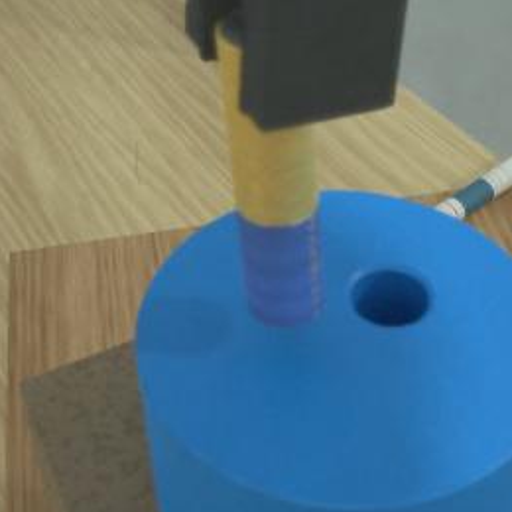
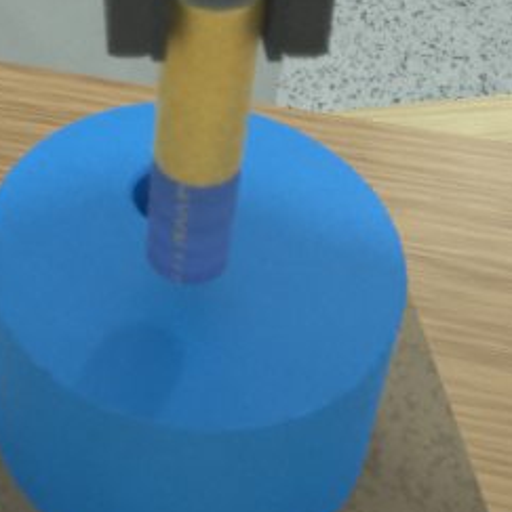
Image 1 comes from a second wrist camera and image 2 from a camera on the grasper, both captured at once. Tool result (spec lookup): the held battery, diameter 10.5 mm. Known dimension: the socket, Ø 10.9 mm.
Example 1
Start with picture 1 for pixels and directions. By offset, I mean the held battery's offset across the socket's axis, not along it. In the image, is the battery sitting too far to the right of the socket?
No
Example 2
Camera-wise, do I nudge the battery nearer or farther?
farther
